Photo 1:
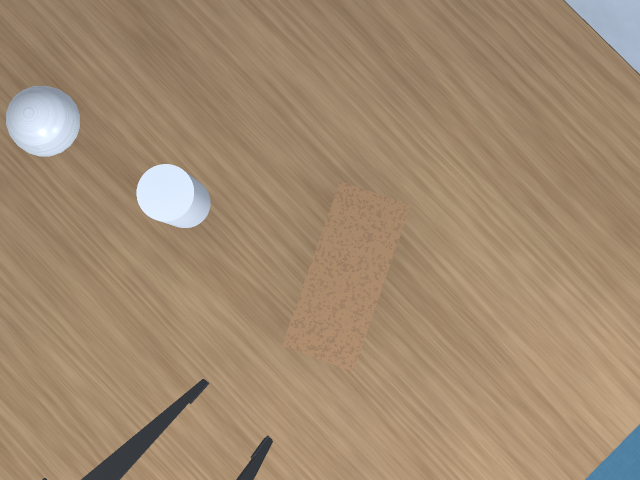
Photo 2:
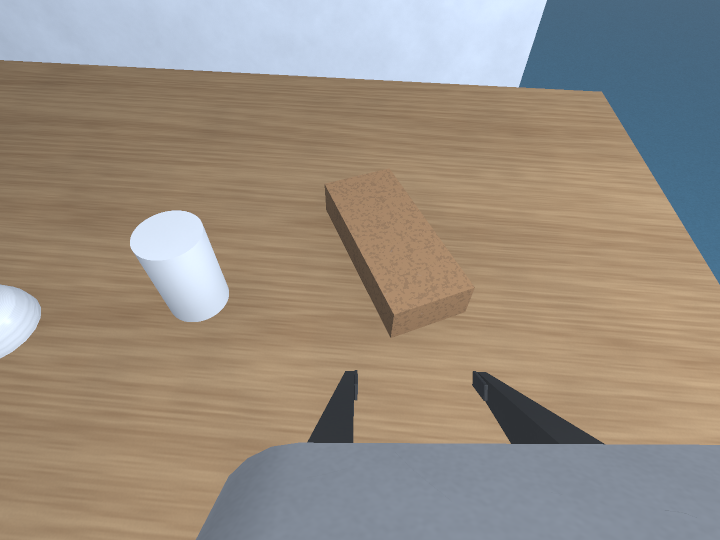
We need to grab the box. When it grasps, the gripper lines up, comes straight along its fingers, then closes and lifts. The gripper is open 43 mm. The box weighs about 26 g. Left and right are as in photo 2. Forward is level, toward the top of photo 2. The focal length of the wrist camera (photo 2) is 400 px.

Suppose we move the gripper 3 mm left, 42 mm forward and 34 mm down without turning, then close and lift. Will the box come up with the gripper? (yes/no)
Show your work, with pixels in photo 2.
Open fingertips: [351, 328] and [436, 328]
Their height above the table: 8 mm
Way in: clear.
The fingers overlap it by 4 mm from their tips.
They only catch its edge, so the first finger pushes it aside.
Answer: no

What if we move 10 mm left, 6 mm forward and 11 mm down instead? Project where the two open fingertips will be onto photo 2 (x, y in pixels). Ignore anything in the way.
[333, 375] and [439, 375]

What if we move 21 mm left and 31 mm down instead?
[308, 406] and [407, 406]

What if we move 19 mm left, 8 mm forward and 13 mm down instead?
[310, 371] and [415, 372]

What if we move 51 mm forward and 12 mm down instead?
[357, 287] and [447, 288]
